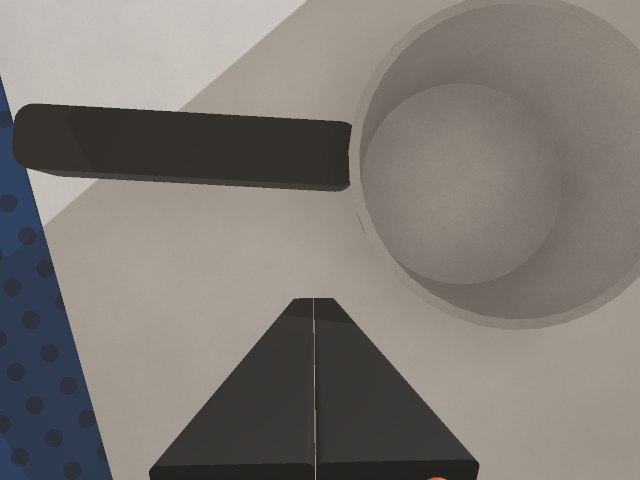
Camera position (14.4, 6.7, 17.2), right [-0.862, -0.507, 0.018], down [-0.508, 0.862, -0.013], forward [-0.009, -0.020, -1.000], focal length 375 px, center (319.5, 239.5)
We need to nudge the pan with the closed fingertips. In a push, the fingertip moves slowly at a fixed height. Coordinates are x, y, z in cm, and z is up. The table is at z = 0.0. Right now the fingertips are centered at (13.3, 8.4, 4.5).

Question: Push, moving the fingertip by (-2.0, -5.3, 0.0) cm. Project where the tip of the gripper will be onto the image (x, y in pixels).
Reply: (441, 197)

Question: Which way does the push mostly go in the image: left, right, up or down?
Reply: right

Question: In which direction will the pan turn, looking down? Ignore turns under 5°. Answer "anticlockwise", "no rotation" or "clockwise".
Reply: no rotation

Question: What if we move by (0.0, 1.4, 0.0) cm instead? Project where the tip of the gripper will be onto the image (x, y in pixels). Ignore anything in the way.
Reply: (292, 339)
